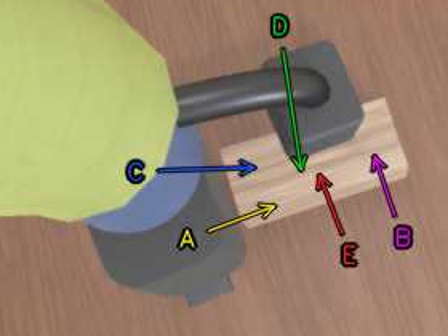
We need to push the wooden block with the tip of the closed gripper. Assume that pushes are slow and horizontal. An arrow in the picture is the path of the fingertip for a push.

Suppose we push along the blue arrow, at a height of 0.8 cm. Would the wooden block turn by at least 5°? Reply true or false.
false
